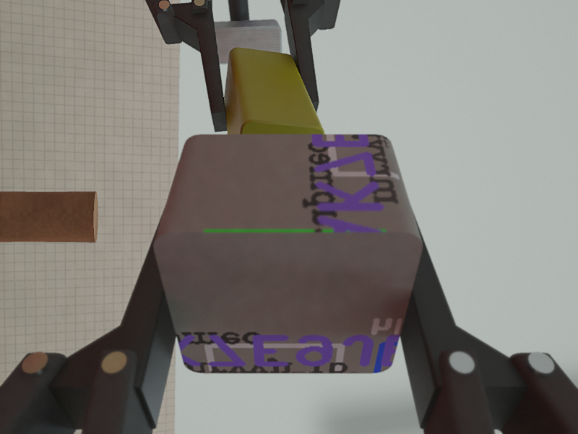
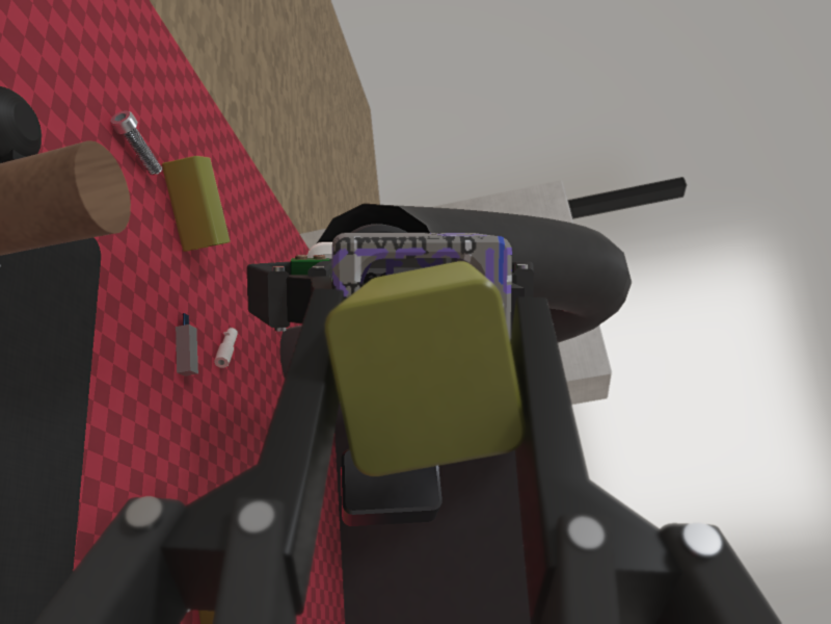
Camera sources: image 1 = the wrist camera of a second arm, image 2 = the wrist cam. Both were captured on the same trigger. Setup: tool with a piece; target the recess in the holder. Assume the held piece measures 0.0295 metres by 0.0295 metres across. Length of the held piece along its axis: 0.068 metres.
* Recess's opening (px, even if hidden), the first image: (284, 210)
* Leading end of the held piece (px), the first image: (278, 160)
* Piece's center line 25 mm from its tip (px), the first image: (269, 126)
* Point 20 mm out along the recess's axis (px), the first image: (284, 171)
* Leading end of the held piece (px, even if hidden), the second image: (428, 324)
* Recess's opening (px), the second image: (420, 318)
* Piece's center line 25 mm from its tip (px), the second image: (427, 339)
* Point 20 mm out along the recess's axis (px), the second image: (430, 329)
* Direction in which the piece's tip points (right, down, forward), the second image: [0.03, -0.10, 0.99]
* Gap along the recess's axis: 31 mm
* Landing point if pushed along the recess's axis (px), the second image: (413, 308)
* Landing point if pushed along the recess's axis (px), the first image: (276, 218)

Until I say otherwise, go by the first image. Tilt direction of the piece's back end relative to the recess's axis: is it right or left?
Left

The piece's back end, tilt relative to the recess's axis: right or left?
Left

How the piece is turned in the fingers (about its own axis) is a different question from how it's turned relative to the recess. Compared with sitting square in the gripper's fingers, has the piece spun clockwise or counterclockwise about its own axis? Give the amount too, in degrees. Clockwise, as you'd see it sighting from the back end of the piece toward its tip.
Counterclockwise, 13°

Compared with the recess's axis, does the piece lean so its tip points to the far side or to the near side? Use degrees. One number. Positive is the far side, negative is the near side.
-2

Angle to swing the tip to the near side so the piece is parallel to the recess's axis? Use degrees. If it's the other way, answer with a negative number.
-2

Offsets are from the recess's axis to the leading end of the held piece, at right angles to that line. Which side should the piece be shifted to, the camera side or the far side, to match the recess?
The camera side, 3 mm.

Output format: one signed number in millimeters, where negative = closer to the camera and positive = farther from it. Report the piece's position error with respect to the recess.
3

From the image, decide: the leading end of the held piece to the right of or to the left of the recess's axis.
Left

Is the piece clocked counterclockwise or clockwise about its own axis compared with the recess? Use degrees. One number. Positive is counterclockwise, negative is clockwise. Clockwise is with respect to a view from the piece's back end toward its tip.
11

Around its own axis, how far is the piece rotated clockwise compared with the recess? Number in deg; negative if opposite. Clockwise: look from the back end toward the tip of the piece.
-11

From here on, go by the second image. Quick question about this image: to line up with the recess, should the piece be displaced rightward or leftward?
It should be displaced rightward.

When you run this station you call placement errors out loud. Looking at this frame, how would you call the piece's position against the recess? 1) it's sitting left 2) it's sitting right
1

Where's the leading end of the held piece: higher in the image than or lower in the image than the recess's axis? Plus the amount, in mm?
Higher, 3 mm

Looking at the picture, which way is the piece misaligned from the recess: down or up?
Up
